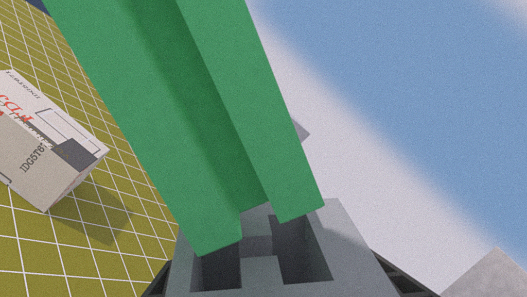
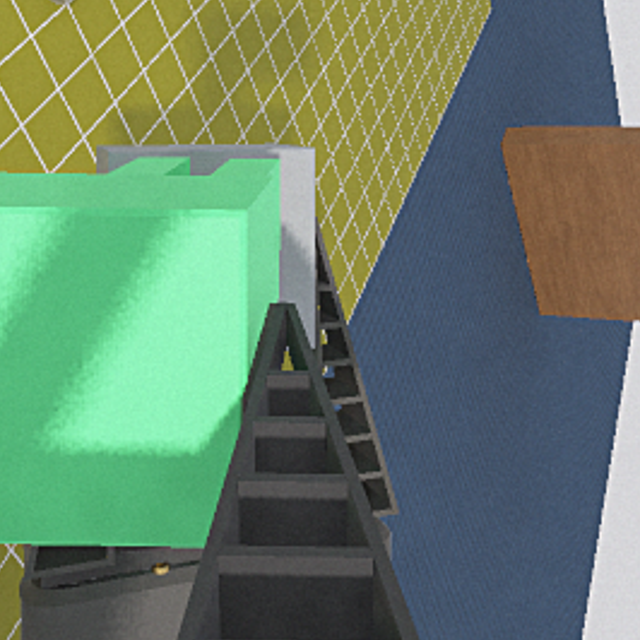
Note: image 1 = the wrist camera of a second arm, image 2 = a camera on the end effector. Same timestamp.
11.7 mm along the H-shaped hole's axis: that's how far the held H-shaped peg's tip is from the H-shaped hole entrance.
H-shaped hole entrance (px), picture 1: (256, 246)
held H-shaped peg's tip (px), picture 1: (255, 198)
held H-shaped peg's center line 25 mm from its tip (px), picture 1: (223, 132)
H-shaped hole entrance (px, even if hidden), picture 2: (200, 252)
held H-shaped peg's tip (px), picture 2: (211, 226)
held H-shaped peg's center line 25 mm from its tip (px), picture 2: (192, 246)
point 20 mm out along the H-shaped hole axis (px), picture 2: (214, 262)
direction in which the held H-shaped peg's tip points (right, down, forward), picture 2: [0.01, -0.08, 1.00]
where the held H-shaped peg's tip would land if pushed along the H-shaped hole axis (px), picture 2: (203, 221)
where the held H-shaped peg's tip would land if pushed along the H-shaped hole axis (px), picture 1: (256, 231)

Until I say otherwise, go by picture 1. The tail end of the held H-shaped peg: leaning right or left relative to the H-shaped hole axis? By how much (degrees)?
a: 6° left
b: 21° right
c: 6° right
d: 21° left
d

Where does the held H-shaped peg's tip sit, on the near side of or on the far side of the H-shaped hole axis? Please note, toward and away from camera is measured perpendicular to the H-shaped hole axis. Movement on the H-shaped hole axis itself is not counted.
far side

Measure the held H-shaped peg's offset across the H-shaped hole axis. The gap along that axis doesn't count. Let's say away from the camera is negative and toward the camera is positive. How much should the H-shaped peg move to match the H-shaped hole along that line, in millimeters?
+8.8 mm

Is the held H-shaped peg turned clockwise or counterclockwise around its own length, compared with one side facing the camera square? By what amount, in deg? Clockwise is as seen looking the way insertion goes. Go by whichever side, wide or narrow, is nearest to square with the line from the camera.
8° clockwise

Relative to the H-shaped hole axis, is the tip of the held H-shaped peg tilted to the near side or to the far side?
far side

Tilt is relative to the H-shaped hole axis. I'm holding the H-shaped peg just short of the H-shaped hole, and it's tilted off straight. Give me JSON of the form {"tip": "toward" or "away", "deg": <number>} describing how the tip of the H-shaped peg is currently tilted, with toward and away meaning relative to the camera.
{"tip": "away", "deg": 7}

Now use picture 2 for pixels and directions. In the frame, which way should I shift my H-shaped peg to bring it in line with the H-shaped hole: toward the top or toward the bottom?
bottom
